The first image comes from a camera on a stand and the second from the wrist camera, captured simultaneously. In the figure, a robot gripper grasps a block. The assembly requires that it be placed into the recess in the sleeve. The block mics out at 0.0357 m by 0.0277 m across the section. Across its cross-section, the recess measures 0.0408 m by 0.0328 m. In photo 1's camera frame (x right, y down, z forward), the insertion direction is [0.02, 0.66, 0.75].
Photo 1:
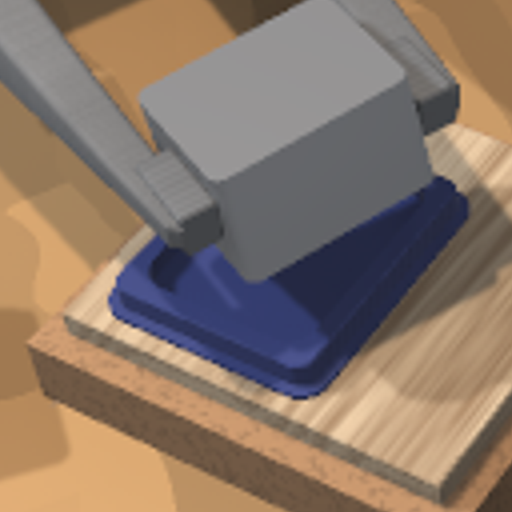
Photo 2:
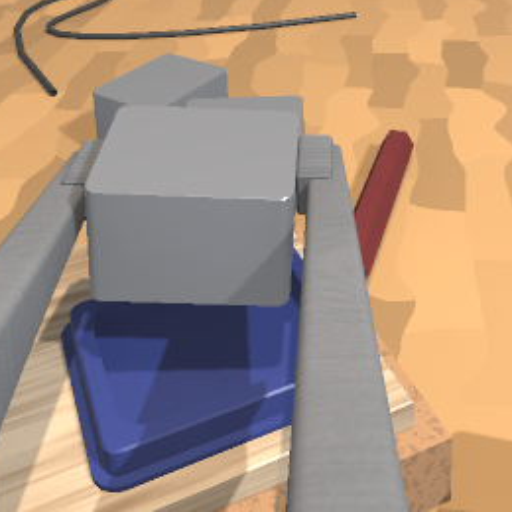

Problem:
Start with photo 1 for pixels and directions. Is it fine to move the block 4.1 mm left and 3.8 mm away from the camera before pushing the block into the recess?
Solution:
No. Swing the block's tail end 6 degrees right and 3 degrees toward the camera, pivoting on its bottom. Twist it 25 degrees counterclockwise, as seen from its tail end. Then make that move, and slide it straight in.
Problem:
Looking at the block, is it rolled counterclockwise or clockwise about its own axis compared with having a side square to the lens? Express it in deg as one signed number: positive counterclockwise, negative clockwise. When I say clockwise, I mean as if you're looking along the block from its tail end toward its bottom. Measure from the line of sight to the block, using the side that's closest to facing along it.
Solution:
+18
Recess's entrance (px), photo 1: (287, 232)
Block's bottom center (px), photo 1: (304, 187)
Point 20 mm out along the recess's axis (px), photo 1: (271, 149)
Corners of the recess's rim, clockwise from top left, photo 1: (278, 124), (435, 189), (298, 349), (136, 277)
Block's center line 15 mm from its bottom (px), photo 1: (283, 121)
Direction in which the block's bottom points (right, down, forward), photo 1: [0.13, 0.67, 0.73]
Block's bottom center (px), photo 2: (199, 249)
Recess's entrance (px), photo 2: (212, 329)
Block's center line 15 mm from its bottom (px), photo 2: (200, 184)
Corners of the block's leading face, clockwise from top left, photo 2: (123, 200), (295, 206), (289, 307), (86, 300)
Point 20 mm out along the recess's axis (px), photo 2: (206, 237)
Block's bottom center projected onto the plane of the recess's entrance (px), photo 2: (203, 311)
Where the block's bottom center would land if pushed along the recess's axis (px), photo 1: (314, 244)
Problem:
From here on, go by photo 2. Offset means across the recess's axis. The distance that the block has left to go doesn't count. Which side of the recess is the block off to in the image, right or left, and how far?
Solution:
Left, 1.4 mm
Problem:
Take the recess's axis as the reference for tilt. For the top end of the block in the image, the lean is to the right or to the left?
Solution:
right
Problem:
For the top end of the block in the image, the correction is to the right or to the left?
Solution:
left
